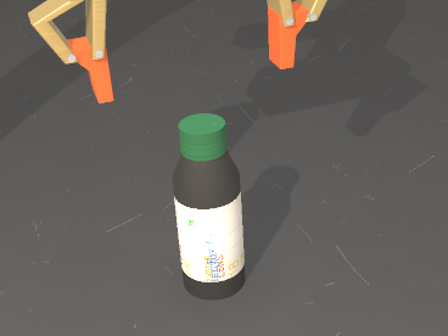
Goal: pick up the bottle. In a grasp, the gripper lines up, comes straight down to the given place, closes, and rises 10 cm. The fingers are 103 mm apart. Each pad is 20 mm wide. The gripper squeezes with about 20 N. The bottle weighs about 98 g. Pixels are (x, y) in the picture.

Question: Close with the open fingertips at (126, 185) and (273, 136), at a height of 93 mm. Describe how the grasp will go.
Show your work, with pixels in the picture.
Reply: Way in: clear.
The fingers overlap it by 25 mm from their tips.
Width at the pads: 31 mm
Once gripped, the pads press on it about 25° from head-on.
Weight: about 98 g
Center of mass: (209, 215), 1 mm horizontally from the middle of where it's gripped
The pads can hold that.
Answer: It's held firmly, and lifts cleanly.
